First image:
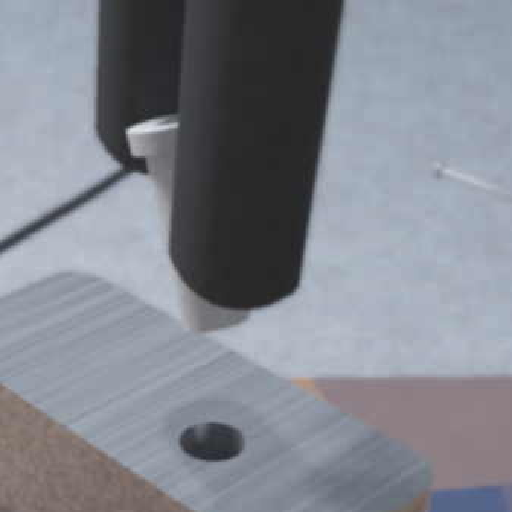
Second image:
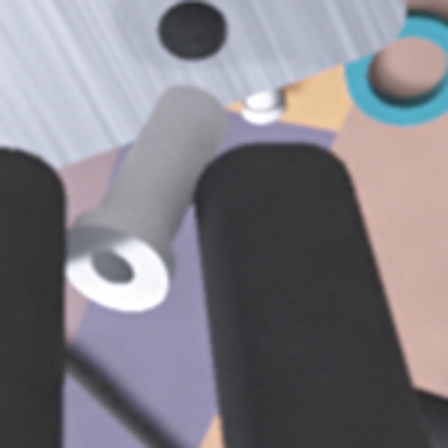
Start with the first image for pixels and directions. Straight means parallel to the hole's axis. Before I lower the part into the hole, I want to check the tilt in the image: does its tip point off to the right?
Yes

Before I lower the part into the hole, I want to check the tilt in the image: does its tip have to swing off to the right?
No

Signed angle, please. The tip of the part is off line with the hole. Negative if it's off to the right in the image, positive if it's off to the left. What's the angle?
-14°

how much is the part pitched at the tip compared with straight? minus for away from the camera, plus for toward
+15°

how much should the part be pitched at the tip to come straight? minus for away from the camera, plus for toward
-15°
